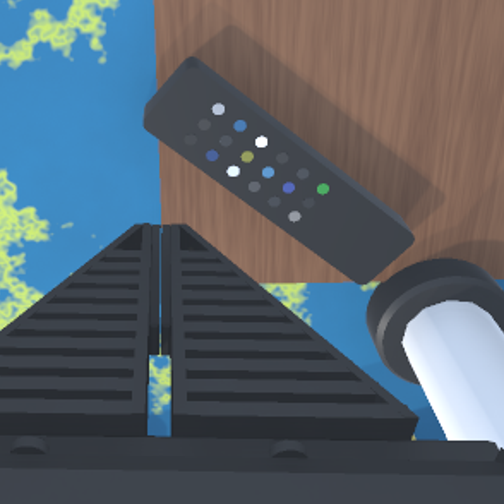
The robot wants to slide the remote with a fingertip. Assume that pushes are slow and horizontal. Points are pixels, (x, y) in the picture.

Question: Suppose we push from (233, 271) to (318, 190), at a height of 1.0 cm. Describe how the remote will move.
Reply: It slides, and turns counterclockwise by about 25° (seen from above).
